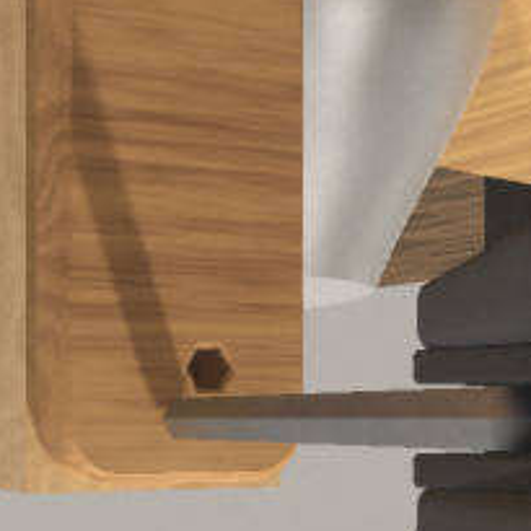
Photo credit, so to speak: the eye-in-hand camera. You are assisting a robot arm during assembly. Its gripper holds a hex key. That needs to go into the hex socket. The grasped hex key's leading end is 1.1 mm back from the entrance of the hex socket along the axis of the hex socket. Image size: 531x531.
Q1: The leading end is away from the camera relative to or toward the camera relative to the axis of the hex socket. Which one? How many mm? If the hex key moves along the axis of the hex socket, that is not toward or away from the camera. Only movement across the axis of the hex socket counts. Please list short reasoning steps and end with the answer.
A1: Leading end at (181, 418), hex socket at (210, 368)
Gap along the axis ≈ 1.1 mm
Pushed straight in, it lands at (176, 418)
Its miss has a component of 36.3 px toward the camera
Scale that way ≈ 9.01 px/mm
Offset = 36.3 / 9.01 = 4.0 mm
Answer: 4.0 mm toward
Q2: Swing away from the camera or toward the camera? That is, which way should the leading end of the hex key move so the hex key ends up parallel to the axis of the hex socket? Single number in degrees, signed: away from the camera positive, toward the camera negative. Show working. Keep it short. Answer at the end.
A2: Leading end at (181, 418)
30 mm back along its center line: (387, 418)
If it were straight, that would be at (387, 418)
The difference has a component of 0.0 px toward the camera
At about 11.68 px/mm, that's 0.0 / 11.68 = 0.0 mm
Its rear end leans asin(0.0 / 30) = 0° that way
Answer: 0
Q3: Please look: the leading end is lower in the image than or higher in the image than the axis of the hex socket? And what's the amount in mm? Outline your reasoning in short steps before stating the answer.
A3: Leading end at (181, 418), hex socket at (210, 368)
Gap along the axis ≈ 1.1 mm
Pushed straight in, it lands at (176, 418)
Its miss has a component of 48.8 px down in the image
Scale that way ≈ 10.21 px/mm
Offset = 48.8 / 10.21 = 4.8 mm
Answer: 4.8 mm lower
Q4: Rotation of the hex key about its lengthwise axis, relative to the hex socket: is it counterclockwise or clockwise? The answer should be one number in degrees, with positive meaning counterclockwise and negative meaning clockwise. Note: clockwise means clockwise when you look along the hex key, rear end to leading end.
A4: 0
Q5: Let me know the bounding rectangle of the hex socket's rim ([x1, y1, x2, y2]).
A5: [189, 346, 230, 389]
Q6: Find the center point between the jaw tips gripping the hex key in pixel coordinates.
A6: (496, 418)
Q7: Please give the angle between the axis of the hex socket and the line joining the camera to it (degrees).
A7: 30
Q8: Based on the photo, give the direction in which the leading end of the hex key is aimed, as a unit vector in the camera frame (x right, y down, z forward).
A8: [-0.35, 0.00, 0.94]
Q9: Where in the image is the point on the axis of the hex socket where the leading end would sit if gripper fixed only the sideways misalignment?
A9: (215, 367)
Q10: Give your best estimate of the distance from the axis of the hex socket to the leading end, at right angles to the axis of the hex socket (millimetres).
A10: 6.3
